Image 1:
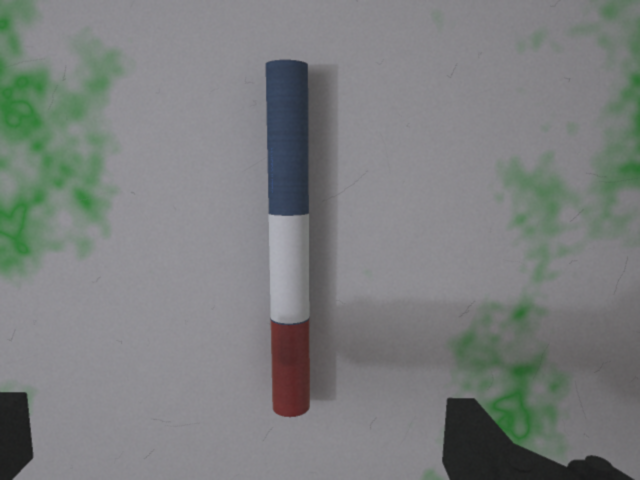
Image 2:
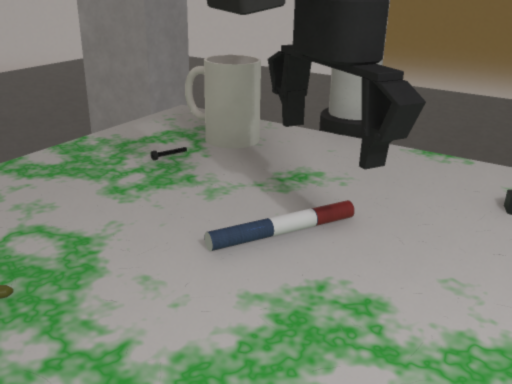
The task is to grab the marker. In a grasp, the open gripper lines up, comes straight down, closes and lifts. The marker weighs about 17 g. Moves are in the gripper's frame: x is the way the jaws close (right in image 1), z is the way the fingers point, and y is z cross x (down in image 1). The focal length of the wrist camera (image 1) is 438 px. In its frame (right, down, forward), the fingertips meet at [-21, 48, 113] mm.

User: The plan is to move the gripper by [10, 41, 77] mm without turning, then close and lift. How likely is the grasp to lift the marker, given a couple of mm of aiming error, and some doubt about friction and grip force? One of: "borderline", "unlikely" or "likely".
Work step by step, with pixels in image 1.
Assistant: Open fingertips: [173, 407] and [410, 410]
Their height above the table: 2 mm
Way in: clear.
The fingers overlap it by 14 mm from their tips.
Width at the pads: 15 mm
Once gripped, the pads press on it head-on.
Weight: about 17 g
Center of mass: [289, 248], 68 mm horizontally from the middle of where it's gripped
The pads can hold that.
Answer: likely

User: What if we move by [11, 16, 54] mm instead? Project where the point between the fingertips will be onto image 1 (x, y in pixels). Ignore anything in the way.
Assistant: [292, 382]

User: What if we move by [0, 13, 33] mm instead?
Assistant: [255, 404]

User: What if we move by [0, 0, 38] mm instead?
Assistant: [257, 361]

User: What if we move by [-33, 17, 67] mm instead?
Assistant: [187, 368]

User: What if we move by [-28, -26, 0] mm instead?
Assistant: [123, 332]

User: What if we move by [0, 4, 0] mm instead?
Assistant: [239, 442]

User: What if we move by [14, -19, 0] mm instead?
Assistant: [293, 358]
